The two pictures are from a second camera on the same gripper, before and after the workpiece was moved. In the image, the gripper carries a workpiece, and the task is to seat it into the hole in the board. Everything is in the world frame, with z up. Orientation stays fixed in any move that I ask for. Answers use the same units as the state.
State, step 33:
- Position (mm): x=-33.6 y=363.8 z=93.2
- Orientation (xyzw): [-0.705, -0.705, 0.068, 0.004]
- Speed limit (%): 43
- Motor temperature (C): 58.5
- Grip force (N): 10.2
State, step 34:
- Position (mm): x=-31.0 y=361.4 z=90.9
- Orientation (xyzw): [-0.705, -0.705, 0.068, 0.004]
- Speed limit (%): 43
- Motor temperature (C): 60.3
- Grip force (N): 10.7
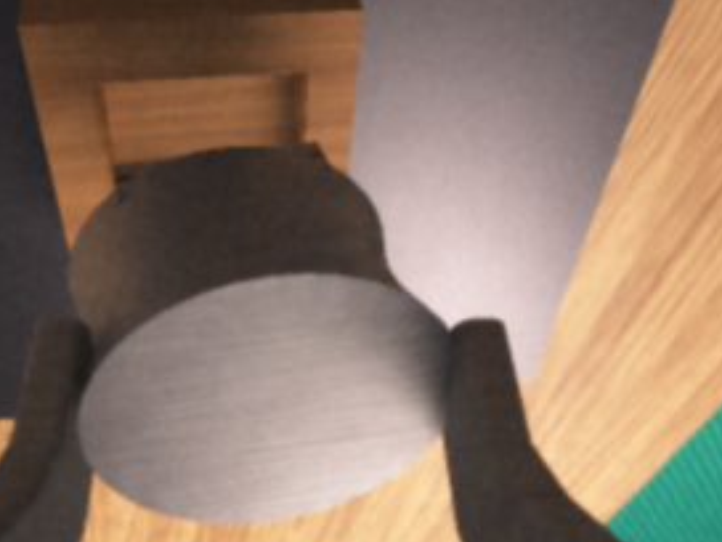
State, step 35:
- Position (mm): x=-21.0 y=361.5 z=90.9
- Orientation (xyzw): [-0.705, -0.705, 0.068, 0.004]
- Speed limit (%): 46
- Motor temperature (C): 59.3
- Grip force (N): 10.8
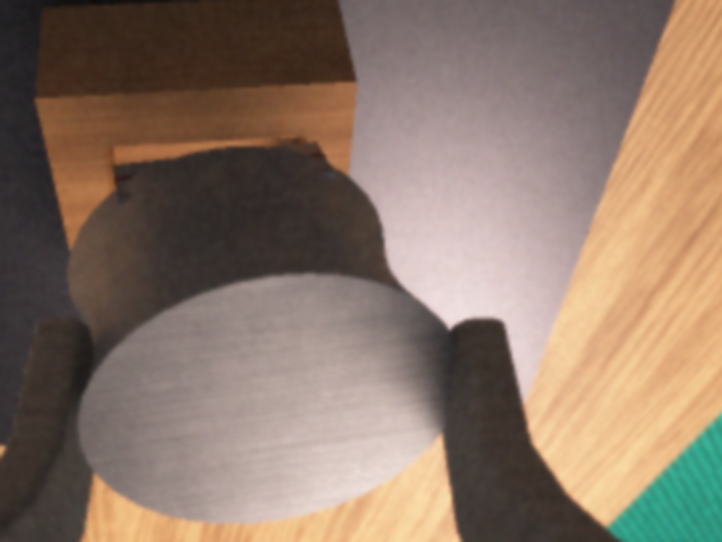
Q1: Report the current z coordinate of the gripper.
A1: 90.9 mm
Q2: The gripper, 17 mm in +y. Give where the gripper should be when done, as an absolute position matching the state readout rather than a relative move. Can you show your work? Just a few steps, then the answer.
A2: Now at x=-21.0 y=361.5 z=90.9
Move by x=0.0 y=17.0 z=0.0
x: -21.0 + 0.0 = -21.0
y: 361.5 + 17.0 = 378.5
z: 90.9 + 0.0 = 90.9
Final answer: x=-21.0 y=378.5 z=90.9
